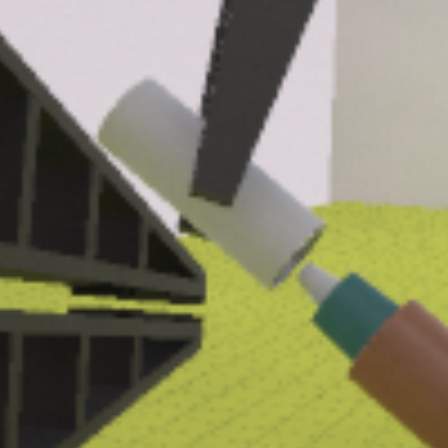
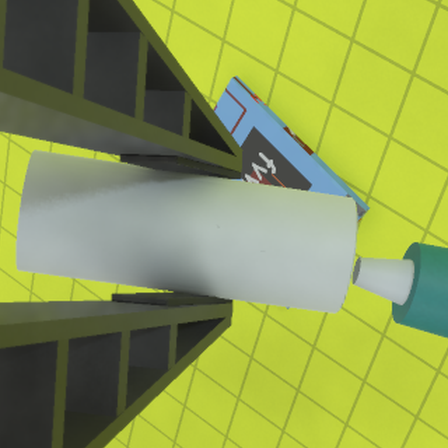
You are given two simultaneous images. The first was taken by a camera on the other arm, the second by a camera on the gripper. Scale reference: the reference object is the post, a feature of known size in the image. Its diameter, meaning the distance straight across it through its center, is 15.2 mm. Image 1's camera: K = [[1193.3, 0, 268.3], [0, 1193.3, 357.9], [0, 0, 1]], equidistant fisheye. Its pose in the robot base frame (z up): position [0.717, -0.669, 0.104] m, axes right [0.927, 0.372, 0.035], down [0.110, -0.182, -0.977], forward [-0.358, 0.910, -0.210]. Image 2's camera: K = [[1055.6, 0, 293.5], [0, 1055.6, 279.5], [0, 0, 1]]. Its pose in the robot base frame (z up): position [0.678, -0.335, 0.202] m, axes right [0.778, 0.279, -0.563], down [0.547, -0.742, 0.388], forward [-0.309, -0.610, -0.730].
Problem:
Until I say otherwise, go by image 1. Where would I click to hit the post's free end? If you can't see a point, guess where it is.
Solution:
(302,270)
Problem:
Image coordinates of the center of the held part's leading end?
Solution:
(298,258)
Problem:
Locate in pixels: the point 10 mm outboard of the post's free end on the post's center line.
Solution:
(267,240)
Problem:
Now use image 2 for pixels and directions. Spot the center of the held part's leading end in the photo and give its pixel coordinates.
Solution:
(344,255)
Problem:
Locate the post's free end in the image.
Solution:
(356,270)
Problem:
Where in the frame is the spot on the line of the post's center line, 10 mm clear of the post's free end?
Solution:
(297,256)
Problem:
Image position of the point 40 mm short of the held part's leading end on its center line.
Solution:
(92,219)
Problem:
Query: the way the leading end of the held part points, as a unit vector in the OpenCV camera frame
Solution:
[0.98, 0.14, 0.14]
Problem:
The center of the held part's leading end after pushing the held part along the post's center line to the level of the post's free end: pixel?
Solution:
(361,260)
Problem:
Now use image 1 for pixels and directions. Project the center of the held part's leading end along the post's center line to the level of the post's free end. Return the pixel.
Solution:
(308,267)
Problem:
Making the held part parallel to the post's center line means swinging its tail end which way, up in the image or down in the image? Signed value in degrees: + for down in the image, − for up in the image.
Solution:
0.3
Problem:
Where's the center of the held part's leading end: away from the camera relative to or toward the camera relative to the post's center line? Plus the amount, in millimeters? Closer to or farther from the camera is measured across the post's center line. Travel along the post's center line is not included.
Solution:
Away, 2.5 mm
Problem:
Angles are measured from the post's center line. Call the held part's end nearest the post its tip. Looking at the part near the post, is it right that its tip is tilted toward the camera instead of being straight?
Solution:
No
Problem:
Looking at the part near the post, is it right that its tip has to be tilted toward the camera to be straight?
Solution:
Yes
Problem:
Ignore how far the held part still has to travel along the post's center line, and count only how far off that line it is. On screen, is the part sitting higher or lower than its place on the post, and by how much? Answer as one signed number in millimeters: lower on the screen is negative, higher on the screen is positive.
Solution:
+1.4 mm
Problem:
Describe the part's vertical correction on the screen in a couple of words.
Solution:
Move it down
